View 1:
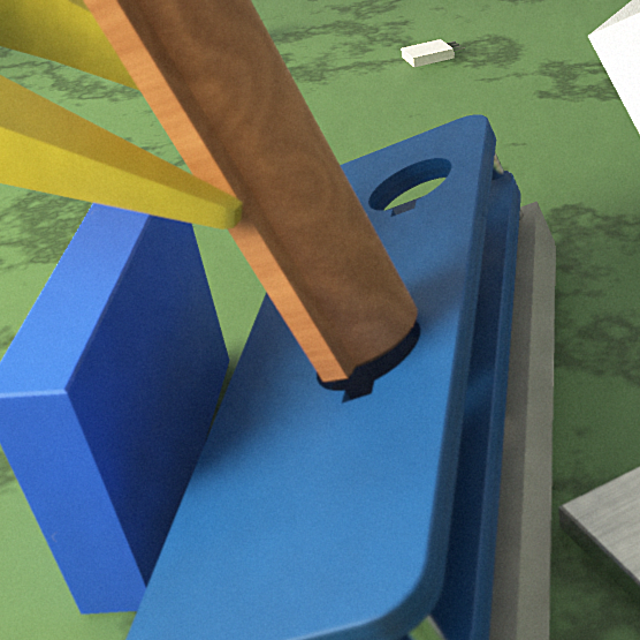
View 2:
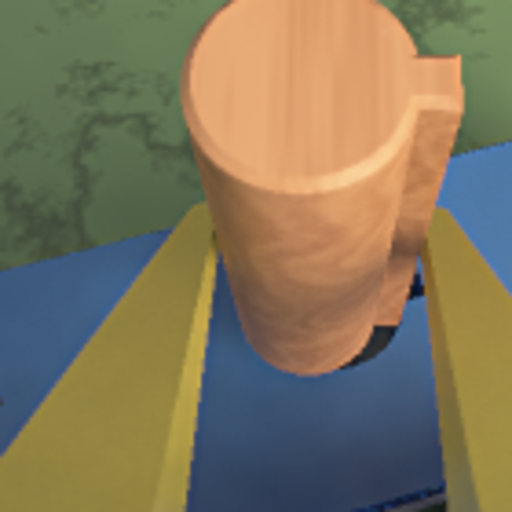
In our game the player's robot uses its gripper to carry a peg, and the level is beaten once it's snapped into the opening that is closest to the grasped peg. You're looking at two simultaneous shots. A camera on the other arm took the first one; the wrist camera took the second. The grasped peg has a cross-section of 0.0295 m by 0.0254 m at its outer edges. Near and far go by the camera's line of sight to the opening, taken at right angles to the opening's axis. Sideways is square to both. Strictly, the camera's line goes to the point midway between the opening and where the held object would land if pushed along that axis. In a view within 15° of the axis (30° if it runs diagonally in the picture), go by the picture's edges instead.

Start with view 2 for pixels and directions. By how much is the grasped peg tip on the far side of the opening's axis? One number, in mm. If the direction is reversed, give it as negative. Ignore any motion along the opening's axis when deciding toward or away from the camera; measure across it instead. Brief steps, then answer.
View 2: tip at (307, 309), opening at (334, 301)
View 1: tip at (369, 337), opening at (368, 351)
Let g be the gap along the axis, d the offset away from view 2's camera, and s the offset to the right in view 2
s ≈ -4.8 mm
In view 2 it looks -2.3 mm out along the axis: 0.28 g + 0.96 d + 0.04 s = -2.3
In view 1 it looks 2.8 mm out along the axis: 0.89 g - 0.34 d - 0.31 s = 2.8
Solving: g = 0.6 mm, d = -2.4 mm
So: -2.4

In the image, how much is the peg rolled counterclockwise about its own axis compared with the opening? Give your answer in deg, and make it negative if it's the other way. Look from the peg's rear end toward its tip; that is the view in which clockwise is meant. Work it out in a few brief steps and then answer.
Across its tip, its midline runs from (235, 308) to (380, 310)
Matched to the opening, that would run from (237, 328) to (376, 289)
So it's rolled about 17° clockwise
So: -17

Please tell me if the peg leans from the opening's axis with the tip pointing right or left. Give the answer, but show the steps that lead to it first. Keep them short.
Tip at (307, 309)
50 mm back along its center line: (304, 217)
If it were straight, that would be at (315, 213)
The difference has a component of 10.1 px left
At about 7.1 px/mm, that's 10.1 / 7.1 = 1.4 mm
Its rear end leans asin(1.4 / 50) = 2° that way, so its tip points right
So: Right

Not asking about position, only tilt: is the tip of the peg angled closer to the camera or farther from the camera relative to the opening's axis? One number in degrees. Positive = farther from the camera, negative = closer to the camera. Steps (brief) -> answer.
If it were straight, the peg would be seen about 16° from end-on
It's seen about 15° from end-on
Its rear end leans 16 - 15 = 1° closer to the camera, so its tip points farther from the camera
So: 1

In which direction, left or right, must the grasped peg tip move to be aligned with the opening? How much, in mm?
Right, 4.8 mm
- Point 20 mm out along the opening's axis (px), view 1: (324, 279)
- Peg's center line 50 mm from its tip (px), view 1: (254, 140)
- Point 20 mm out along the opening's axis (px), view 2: (339, 268)
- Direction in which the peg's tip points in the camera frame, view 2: [-0.02, 0.39, 0.92]
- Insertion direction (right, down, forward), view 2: [-0.05, 0.40, 0.92]
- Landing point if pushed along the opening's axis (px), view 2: (307, 310)
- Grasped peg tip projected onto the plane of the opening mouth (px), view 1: (370, 338)

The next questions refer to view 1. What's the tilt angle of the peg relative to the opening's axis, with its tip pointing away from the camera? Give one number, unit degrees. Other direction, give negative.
-2

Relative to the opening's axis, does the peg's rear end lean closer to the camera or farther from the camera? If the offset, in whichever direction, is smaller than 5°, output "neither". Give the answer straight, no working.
neither
